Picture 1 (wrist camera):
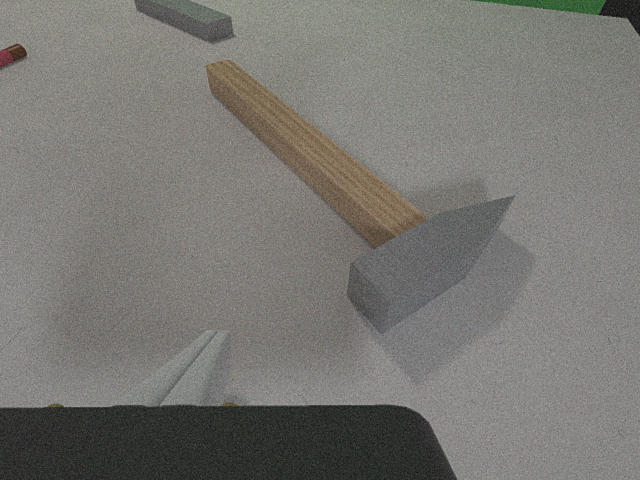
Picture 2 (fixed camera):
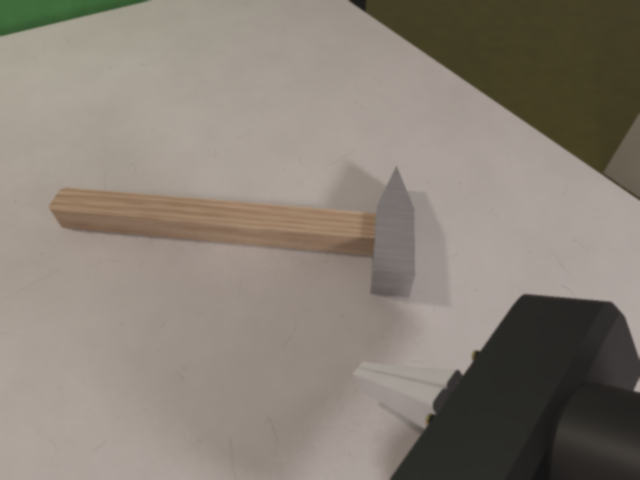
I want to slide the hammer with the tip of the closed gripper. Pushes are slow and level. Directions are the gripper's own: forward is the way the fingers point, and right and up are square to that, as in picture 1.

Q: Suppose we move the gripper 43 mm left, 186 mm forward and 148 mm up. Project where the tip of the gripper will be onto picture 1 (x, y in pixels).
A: [211, 65]

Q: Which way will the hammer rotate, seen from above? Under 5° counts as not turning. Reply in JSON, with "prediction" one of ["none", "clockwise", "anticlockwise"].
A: {"prediction": "none"}
